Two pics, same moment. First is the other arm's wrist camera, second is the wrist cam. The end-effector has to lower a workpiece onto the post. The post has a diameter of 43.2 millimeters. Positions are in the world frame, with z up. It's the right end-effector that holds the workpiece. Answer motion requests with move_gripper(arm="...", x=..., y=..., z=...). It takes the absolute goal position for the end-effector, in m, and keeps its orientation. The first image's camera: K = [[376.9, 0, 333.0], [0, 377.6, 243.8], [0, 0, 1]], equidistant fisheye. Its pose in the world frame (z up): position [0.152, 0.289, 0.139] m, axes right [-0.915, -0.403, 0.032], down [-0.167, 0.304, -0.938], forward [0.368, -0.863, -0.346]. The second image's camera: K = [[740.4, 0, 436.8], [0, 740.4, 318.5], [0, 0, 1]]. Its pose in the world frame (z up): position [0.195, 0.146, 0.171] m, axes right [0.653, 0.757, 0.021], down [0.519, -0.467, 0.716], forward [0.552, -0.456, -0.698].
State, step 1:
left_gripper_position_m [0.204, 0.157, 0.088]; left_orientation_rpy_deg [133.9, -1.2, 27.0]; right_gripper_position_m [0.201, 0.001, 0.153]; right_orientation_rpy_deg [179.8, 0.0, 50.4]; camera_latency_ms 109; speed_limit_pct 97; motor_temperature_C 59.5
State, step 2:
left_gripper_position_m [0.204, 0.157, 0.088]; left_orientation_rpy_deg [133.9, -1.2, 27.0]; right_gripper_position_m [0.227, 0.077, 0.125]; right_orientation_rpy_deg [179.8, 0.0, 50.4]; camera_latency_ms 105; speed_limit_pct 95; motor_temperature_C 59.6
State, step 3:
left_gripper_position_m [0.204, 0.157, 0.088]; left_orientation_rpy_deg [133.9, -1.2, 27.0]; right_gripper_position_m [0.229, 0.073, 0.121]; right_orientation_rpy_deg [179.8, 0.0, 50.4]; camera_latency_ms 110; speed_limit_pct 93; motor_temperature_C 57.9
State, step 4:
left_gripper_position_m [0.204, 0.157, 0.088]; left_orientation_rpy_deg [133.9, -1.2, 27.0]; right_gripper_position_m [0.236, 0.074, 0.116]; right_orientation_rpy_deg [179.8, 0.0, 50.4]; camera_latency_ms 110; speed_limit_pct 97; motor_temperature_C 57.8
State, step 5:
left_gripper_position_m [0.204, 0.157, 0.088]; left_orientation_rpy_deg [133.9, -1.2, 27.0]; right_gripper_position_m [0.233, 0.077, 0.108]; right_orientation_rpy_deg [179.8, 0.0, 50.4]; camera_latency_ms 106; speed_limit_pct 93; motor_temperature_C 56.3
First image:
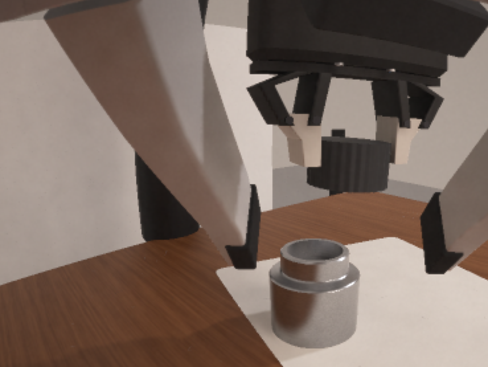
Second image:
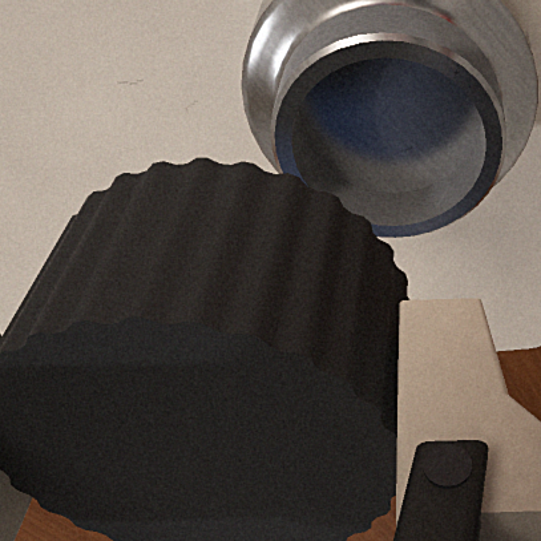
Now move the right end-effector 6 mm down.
move_gripper(arm="right", x=0.233, y=0.077, z=0.102)
